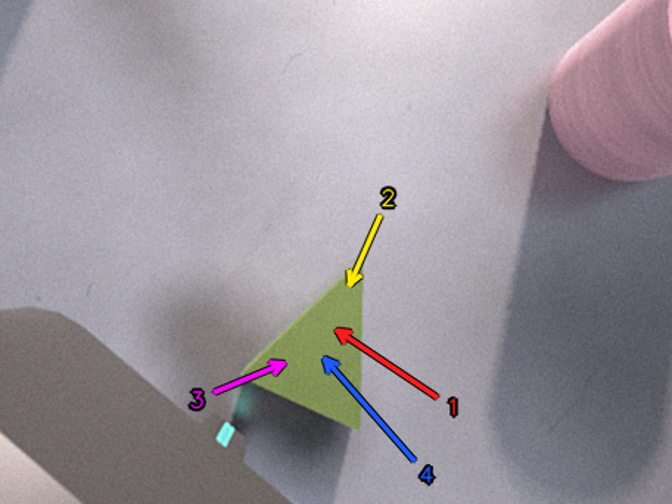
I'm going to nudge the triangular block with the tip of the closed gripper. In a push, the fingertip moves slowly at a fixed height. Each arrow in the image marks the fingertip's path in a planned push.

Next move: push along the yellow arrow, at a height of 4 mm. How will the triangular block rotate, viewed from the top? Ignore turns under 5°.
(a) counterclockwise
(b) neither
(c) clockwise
b
